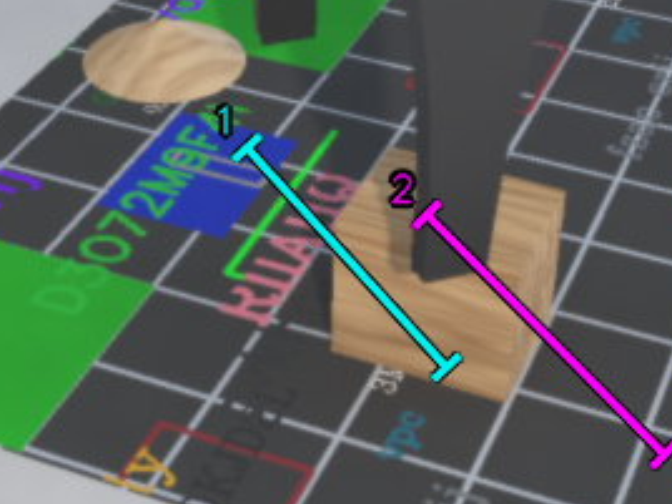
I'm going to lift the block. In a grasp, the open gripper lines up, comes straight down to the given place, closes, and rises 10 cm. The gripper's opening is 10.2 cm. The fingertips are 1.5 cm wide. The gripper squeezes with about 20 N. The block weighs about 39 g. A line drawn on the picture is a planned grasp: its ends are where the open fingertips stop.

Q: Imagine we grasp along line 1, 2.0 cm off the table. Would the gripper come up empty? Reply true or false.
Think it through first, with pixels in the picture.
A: Open fingertips: [247, 147] and [446, 367]
Way in: clear.
The fingers overlap it by 2.0 cm from their tips.
They only catch its edge, so the first finger pushes it aside.
Answer: true
